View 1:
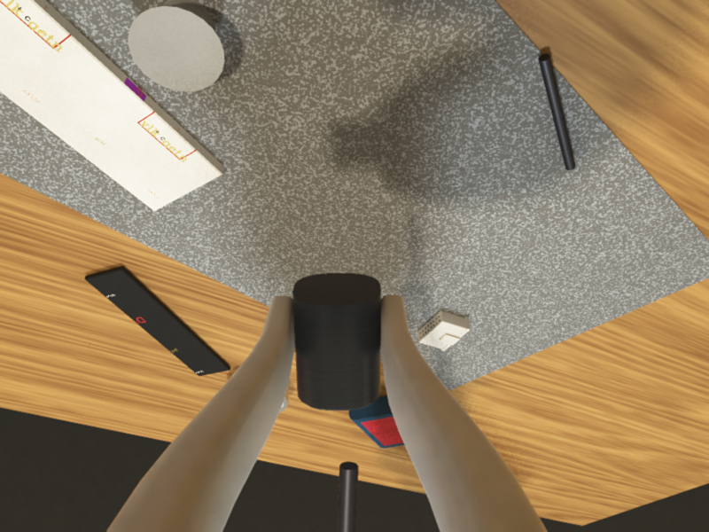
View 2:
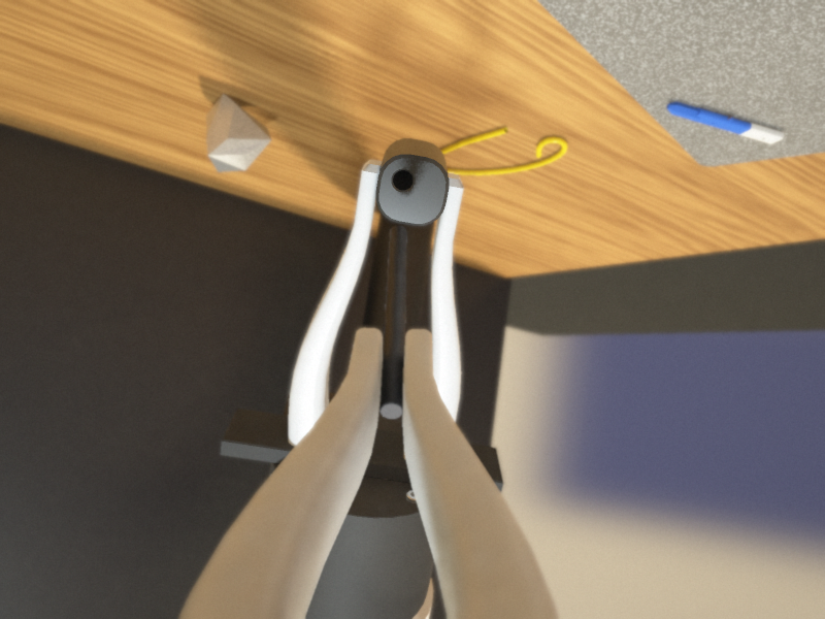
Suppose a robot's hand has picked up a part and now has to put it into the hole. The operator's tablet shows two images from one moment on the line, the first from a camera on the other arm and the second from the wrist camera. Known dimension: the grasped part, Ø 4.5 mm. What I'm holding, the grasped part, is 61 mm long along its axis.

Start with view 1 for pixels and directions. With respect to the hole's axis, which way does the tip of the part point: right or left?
right

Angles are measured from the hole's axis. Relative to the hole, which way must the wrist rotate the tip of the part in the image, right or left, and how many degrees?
Left, 3 degrees

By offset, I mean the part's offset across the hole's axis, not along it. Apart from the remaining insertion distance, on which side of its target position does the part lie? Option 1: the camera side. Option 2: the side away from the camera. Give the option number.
1

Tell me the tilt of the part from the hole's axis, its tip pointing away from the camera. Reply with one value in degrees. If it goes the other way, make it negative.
15

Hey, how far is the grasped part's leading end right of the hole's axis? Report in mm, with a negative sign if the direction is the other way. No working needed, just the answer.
-0.9

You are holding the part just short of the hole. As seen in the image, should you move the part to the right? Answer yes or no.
Yes

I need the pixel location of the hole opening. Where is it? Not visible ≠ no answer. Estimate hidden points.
[351, 384]

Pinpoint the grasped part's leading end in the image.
[349, 465]

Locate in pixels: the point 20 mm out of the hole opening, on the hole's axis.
[352, 454]

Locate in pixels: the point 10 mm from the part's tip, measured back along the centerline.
[347, 506]

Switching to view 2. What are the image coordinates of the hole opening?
[403, 180]

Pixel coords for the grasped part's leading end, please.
[398, 232]

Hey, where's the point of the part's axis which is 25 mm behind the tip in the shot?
[396, 292]

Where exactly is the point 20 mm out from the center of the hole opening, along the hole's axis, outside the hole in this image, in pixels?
[401, 199]

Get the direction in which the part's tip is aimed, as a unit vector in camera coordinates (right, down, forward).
[0.00, -0.62, 0.79]

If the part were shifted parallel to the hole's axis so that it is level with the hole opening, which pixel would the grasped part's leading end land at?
[400, 215]

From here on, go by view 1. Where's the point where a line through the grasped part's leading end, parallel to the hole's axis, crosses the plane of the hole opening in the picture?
[348, 406]
